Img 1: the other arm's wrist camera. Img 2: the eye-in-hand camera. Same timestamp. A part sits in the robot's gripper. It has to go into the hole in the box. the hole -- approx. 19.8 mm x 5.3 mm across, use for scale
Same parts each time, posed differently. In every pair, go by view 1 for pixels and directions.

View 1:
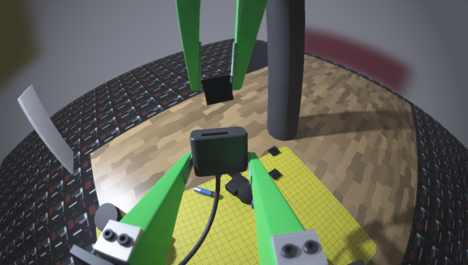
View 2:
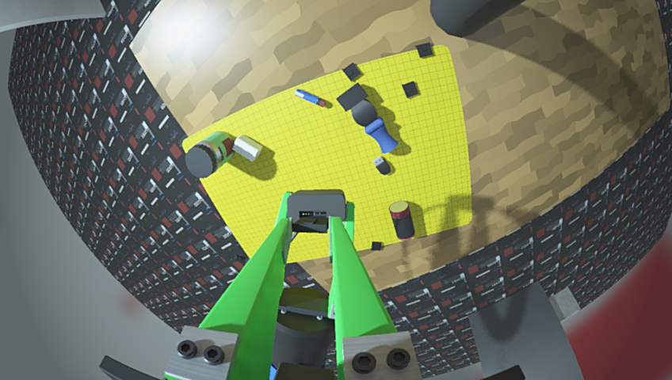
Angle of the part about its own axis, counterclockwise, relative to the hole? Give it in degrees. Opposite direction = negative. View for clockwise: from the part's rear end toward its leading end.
0.0

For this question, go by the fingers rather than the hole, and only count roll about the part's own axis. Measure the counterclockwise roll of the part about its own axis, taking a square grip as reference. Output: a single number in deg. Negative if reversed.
0.0

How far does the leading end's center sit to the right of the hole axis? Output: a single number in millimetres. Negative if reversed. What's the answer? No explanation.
5

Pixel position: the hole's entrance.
[215, 134]

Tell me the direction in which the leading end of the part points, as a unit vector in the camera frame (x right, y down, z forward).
[0.17, 0.92, 0.36]

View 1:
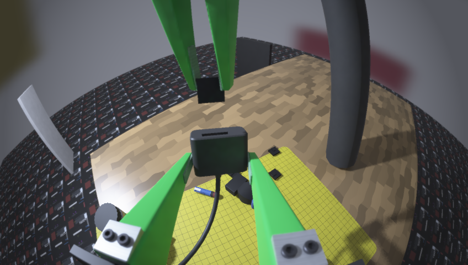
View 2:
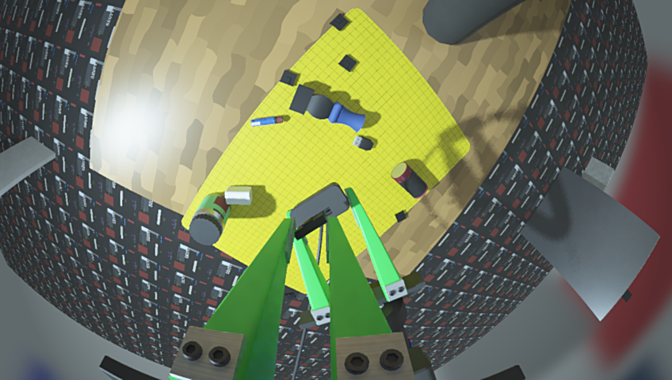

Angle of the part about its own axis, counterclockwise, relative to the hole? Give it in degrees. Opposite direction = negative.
1.4

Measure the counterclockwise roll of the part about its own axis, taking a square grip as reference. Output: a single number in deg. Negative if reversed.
31.6

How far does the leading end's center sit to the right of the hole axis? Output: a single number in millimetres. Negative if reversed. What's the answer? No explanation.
-1

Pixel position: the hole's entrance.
[215, 134]

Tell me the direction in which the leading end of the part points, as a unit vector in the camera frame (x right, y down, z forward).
[0.04, 0.95, 0.31]

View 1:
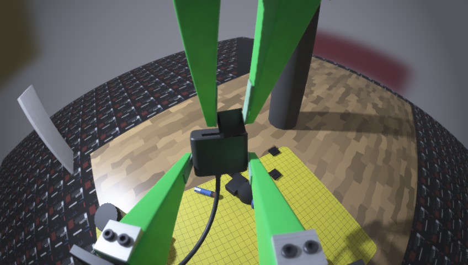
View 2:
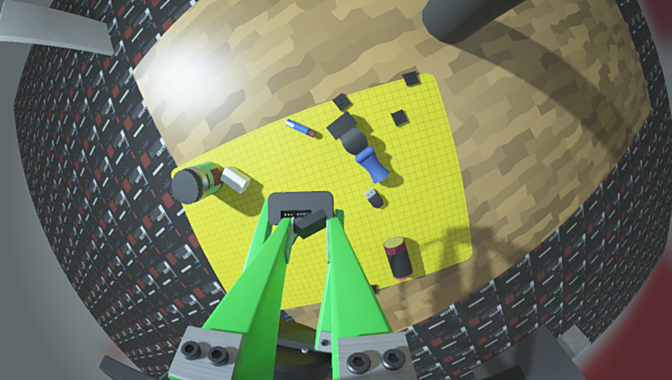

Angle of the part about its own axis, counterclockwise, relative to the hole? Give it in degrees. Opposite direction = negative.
27.2

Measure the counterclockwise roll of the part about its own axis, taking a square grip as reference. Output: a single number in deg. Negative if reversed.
26.0

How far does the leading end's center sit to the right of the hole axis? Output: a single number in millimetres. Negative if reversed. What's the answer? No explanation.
13

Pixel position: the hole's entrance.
[215, 134]

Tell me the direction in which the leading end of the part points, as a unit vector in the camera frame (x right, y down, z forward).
[0.21, 0.98, 0.07]
